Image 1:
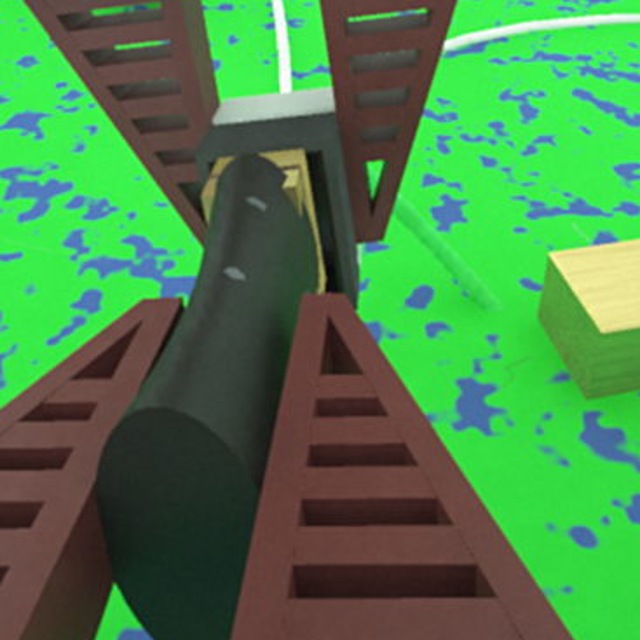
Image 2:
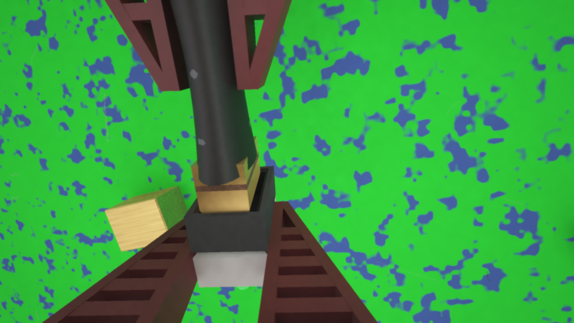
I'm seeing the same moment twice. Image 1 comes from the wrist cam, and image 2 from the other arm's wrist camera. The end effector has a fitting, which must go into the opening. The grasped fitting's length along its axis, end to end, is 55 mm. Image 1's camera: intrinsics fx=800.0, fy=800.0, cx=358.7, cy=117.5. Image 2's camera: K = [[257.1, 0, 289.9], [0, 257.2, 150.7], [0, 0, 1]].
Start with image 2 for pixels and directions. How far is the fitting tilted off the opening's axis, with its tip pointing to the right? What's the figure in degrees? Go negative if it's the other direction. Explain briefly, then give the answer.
Tip at (234, 192)
30 mm back along its center line: (218, 79)
If it were straight, that would be at (219, 79)
The difference has a component of 1.4 px to the left
At about 4.43 px/mm, that's 1.4 / 4.43 = 0.3 mm
Its back end leans asin(0.3 / 30) = 1° that way, so its tip points to the right
Answer: 1
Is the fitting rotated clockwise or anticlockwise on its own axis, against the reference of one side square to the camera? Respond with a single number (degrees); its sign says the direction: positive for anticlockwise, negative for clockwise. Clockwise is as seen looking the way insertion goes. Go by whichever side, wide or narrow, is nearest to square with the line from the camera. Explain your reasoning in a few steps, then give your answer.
Across its tip, its midline runs from (214, 192) to (255, 191)
Square to the camera, that would run from (213, 195) to (255, 188)
So it's rolled about 16° clockwise
Answer: -16
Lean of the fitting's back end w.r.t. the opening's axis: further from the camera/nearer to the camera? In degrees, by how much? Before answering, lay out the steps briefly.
If it were straight, the fitting would be seen about 61° from end-on
It's seen about 62° from end-on
Its back end leans 62 - 61 = 1° further from the camera, so its tip points nearer to the camera
Answer: 1 degree further
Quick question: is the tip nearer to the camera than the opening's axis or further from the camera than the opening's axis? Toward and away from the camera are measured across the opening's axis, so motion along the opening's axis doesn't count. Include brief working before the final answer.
Image 2: tip at (234, 192), opening at (236, 187)
Image 1: tip at (274, 216), opening at (279, 234)
Let g be the gap along the axis, d the offset away from image 2's camera, and s the offset to the right in image 2
s ≈ -0.7 mm
In image 2 it looks -1.2 mm out along the axis: 0.89 g + 0.46 d = -1.2
In image 1 it looks -1.3 mm across the axis (right is positive): 0.61 d - 0.8 s = -1.3
Solving: g = 0.2 mm, d = -3.0 mm
Answer: nearer
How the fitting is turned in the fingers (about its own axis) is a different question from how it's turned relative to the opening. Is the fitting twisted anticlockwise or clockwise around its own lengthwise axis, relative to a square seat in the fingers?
anticlockwise
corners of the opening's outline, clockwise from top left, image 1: (214, 167), (316, 156), (339, 298), (244, 307)
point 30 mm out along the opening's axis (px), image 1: (245, 371)
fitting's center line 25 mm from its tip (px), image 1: (248, 320)
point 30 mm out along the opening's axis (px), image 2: (222, 78)
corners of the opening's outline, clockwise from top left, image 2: (222, 170), (265, 169), (255, 209), (197, 211)
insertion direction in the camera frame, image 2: [0.04, 0.93, 0.36]
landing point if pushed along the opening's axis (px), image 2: (234, 192)
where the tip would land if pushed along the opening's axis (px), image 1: (274, 215)
